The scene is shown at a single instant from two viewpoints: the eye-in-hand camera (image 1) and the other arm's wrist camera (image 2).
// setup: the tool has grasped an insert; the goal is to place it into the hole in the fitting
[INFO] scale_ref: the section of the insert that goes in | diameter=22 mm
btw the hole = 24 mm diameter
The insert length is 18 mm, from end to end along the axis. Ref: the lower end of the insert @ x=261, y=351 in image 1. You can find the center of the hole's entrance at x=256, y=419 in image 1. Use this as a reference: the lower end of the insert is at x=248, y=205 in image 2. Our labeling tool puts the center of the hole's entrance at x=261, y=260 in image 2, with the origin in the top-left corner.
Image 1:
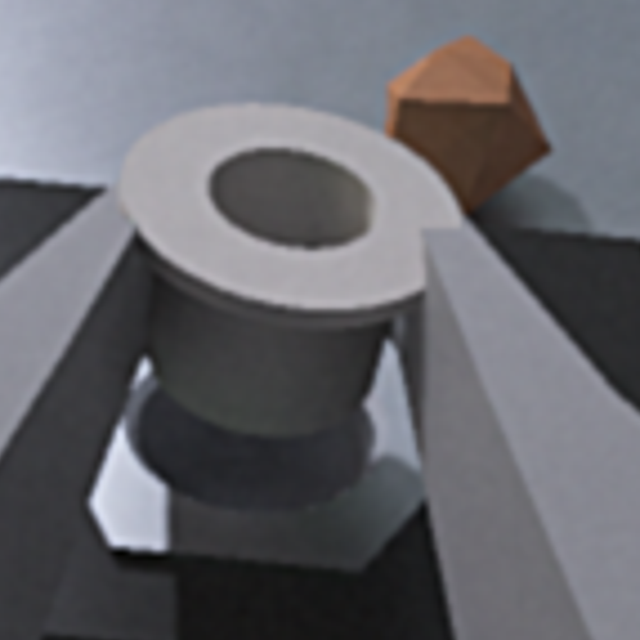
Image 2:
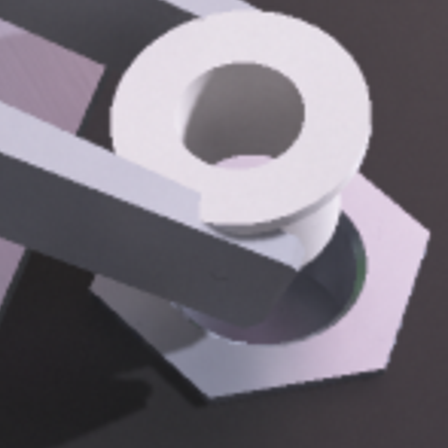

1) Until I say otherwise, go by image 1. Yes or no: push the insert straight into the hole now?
No. Swing the insert's top 6° to the left and 5° further from the camera, pivoting on its bottom. Move the insert 2.1 mm further from the camera. Then guide it straight in.
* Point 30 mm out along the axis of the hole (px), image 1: x=275, y=152
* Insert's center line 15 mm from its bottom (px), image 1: x=287, y=223
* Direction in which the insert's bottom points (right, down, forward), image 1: [-0.17, 0.80, 0.58]
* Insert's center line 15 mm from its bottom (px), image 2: x=241, y=131
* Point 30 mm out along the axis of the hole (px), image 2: x=275, y=96
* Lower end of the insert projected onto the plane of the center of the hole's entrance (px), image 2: x=245, y=256
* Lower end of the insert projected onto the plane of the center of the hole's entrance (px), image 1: x=255, y=432
